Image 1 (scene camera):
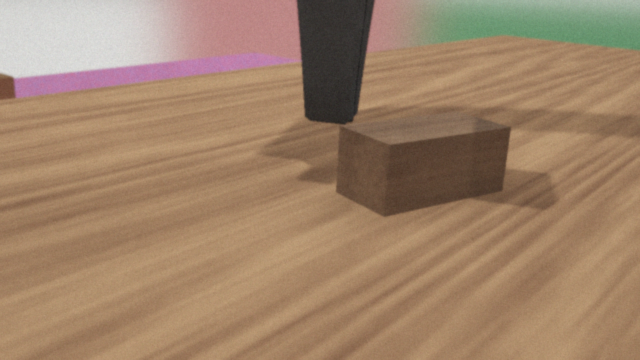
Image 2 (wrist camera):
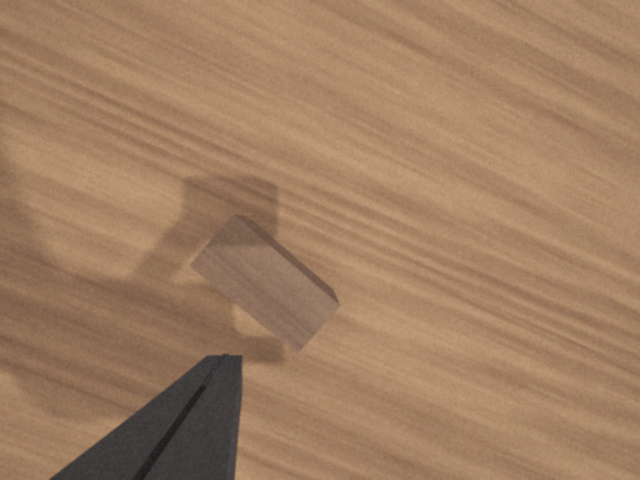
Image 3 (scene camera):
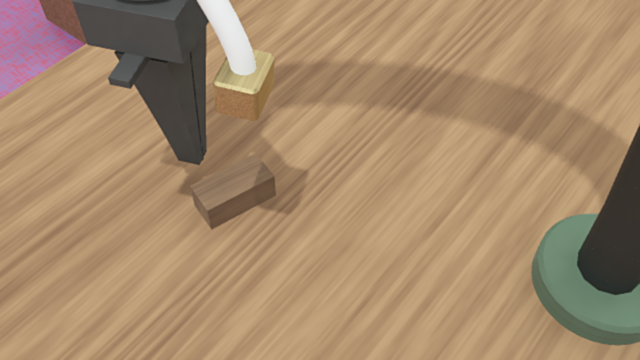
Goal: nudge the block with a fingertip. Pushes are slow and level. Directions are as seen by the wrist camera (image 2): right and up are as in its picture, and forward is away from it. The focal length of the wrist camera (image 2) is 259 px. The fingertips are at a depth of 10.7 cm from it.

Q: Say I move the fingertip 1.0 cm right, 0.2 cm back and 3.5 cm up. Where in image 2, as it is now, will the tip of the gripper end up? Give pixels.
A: [248, 287]

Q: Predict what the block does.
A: It slides, and turns clockwise by about 15° (seen from above).
